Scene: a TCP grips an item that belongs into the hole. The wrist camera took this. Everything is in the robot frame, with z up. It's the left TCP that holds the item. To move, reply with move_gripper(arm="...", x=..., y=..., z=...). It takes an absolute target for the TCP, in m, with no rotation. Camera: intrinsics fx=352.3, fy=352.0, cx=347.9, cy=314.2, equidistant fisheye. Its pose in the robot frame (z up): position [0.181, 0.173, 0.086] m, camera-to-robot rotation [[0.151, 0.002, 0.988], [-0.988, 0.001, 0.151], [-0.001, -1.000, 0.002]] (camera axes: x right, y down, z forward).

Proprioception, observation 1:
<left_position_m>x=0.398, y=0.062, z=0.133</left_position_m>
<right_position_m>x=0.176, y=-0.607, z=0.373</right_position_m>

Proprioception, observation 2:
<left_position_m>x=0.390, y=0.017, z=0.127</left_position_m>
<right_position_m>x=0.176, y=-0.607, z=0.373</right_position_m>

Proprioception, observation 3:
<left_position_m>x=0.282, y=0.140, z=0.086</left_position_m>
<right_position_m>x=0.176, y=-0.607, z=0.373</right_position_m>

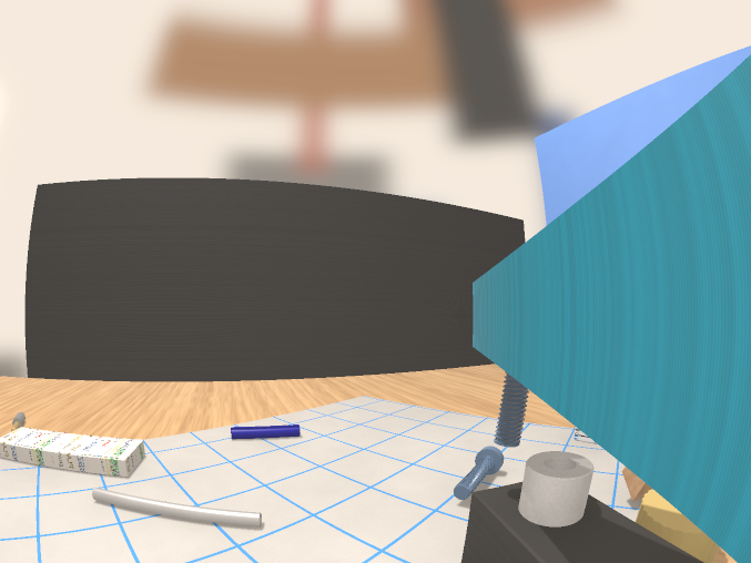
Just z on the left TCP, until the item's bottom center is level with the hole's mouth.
move_gripper(arm="left", x=0.282, y=0.140, z=0.084)
